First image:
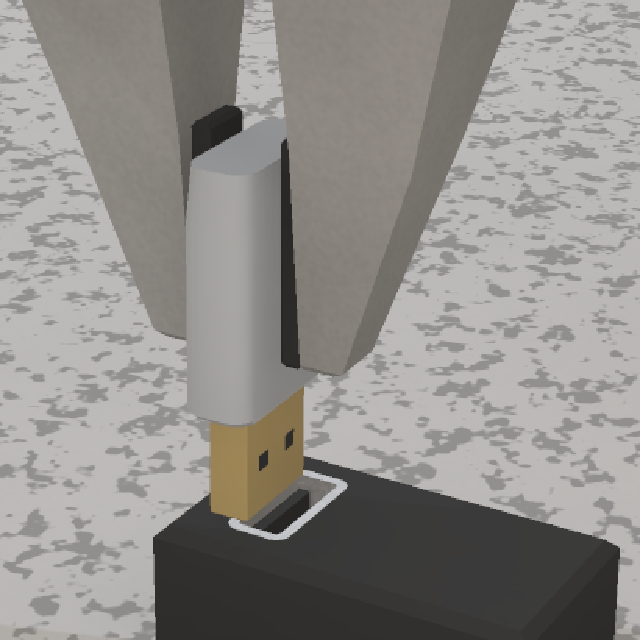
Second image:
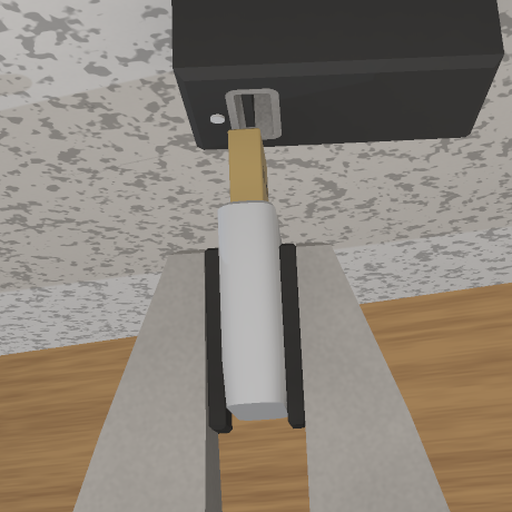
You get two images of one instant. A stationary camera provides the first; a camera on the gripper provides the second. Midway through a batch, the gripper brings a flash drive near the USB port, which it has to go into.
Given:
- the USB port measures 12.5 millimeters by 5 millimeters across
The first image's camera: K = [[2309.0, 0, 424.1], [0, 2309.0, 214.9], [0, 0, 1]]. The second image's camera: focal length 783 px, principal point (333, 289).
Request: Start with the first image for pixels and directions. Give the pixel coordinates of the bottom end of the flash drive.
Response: (257, 493)
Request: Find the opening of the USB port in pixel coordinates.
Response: (288, 504)
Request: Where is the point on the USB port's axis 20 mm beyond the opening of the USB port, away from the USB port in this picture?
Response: (288, 333)
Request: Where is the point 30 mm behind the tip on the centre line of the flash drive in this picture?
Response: (258, 227)
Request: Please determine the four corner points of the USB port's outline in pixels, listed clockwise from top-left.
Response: (237, 523), (298, 474), (338, 485), (278, 535)
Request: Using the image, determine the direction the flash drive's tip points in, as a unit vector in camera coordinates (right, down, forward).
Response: [-0.03, 0.93, 0.37]
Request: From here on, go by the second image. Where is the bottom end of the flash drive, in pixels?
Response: (248, 147)
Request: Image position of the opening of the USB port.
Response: (254, 115)
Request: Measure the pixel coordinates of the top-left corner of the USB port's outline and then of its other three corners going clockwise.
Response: (233, 94), (270, 92), (274, 135), (241, 136)
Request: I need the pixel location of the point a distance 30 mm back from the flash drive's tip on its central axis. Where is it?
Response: (256, 348)
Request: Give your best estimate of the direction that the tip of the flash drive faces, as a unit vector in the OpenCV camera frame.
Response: [-0.07, -0.96, 0.28]
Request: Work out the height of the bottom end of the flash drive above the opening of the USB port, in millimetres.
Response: 2.8 mm
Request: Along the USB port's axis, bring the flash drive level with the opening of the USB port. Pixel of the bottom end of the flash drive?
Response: (247, 129)
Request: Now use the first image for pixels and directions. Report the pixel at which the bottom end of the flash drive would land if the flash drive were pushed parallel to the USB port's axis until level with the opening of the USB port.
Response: (257, 517)
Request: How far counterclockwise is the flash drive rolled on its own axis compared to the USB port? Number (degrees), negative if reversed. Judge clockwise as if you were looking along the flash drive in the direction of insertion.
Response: 2
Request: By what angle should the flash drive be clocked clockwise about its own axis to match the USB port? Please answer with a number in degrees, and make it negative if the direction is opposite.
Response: 2
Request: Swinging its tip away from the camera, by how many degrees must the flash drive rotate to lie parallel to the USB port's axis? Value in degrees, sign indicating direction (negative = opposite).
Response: 0
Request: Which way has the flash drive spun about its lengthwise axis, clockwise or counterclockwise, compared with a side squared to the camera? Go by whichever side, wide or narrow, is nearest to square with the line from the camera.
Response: clockwise
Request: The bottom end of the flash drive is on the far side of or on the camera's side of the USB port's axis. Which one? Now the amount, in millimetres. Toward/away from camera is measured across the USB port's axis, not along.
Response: camera's side, 2.8 mm
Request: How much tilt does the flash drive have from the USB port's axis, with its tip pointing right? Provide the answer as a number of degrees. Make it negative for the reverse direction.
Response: 0
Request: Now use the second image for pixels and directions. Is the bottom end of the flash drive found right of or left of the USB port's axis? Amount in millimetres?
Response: left, 1.2 mm
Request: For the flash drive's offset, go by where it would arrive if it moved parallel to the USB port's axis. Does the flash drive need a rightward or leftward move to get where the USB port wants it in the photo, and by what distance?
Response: Rightward, 1.2 mm
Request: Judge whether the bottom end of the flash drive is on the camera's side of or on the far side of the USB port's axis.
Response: far side
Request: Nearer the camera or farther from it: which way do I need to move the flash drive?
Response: Nearer the camera.
